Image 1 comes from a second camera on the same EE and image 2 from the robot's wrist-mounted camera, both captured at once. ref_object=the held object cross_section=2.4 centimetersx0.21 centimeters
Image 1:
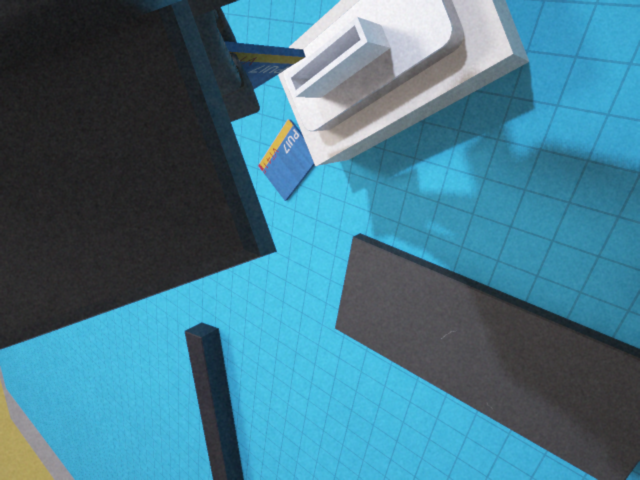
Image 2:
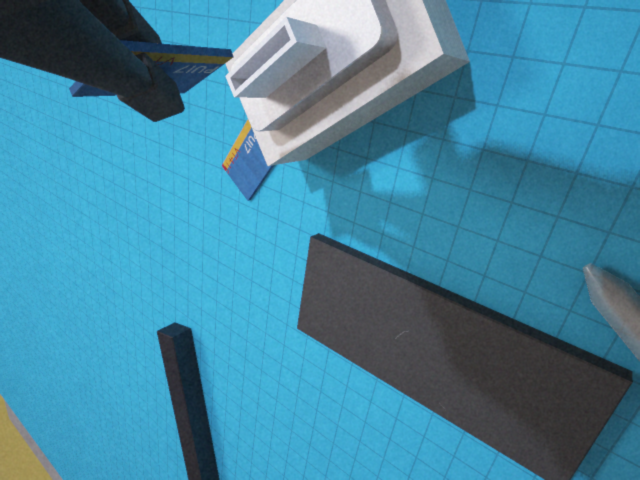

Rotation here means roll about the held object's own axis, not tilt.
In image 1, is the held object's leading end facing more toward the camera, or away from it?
Away

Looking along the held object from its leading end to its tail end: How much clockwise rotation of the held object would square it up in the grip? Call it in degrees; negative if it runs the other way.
6
